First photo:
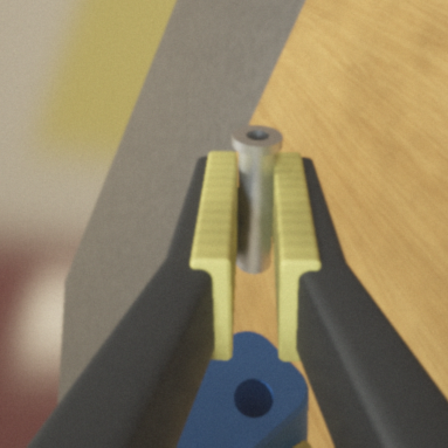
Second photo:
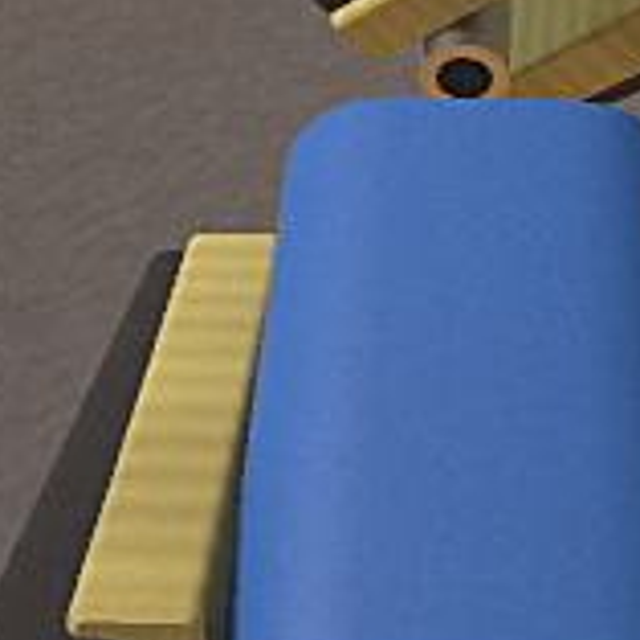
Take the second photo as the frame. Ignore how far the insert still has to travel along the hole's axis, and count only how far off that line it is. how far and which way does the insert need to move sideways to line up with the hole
6 mm right
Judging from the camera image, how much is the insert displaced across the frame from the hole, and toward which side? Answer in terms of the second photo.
6 mm toward the left
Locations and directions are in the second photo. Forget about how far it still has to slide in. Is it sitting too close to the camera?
No
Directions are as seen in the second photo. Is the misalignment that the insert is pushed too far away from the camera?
Yes
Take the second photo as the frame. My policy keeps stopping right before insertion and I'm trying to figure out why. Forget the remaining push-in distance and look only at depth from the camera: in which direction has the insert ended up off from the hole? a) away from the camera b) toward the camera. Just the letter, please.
a
